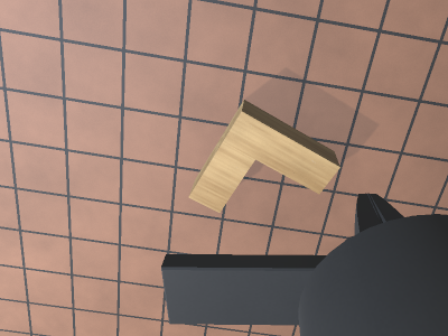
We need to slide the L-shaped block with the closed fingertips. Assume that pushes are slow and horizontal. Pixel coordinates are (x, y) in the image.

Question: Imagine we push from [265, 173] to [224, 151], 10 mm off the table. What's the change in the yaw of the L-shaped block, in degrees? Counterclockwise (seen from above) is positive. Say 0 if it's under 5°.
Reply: -21
